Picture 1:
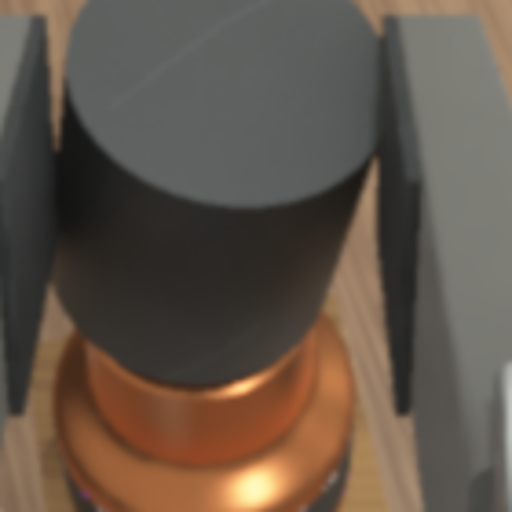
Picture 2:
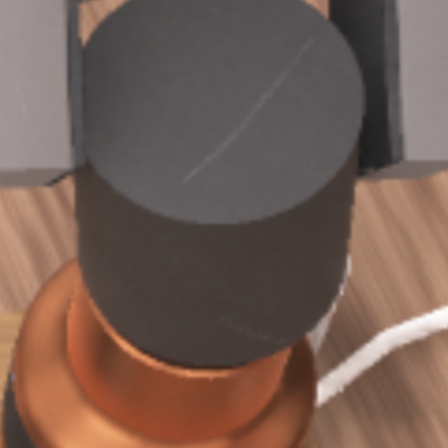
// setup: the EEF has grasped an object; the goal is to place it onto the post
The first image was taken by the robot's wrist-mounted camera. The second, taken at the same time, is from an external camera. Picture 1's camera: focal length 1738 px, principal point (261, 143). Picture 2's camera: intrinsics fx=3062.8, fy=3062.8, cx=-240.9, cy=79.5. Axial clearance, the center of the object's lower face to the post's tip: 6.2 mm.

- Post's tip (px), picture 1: (198, 290)
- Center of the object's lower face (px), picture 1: (189, 258)
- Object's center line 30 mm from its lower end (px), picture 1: (229, 74)
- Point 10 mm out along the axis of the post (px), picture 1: (195, 238)
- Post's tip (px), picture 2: (196, 274)
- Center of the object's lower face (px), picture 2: (211, 247)
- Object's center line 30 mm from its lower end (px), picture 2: (215, 100)
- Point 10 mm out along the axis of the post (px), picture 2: (211, 228)
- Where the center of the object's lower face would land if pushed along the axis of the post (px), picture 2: (202, 275)
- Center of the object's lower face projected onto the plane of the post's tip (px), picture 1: (191, 290)
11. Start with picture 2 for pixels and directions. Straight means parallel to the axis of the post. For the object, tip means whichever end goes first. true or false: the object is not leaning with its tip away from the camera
false
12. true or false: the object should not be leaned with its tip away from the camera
true
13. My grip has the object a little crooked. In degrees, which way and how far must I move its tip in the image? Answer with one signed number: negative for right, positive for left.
8°
